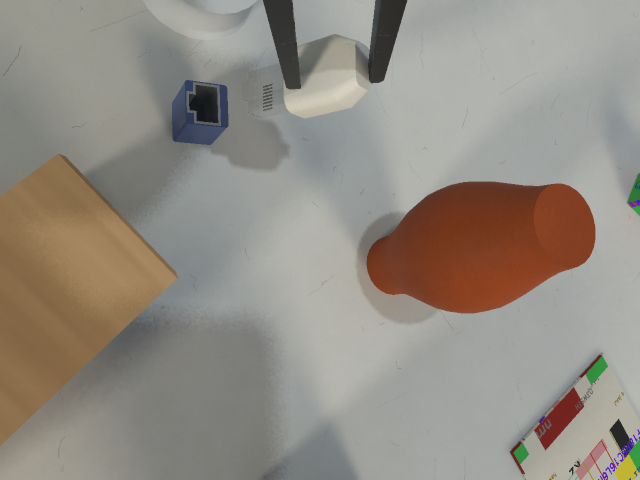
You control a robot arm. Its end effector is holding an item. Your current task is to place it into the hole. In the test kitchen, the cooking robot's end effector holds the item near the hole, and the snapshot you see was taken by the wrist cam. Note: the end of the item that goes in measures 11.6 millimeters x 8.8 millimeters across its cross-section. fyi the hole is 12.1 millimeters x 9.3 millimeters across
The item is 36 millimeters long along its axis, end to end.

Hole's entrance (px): [206, 104]
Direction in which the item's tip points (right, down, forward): [-0.81, 0.07, 0.58]
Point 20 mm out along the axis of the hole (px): [226, 78]
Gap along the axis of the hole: 2.38 cm
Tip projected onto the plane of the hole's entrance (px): [228, 123]
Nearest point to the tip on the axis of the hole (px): [230, 73]
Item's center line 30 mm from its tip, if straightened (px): [297, 49]

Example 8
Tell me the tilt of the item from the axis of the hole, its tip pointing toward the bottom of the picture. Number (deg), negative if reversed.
-2

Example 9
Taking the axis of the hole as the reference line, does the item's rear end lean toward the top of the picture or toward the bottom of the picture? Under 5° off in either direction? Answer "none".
none

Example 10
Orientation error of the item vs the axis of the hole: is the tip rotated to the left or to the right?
Left

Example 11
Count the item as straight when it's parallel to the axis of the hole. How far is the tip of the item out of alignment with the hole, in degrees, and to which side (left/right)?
28 degrees, left

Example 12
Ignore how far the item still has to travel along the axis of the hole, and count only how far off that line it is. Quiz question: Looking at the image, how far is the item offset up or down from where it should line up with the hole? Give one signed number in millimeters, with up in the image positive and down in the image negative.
-5.4 mm

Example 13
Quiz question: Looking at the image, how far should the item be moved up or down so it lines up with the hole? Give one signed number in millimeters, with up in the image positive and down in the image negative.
+5.4 mm
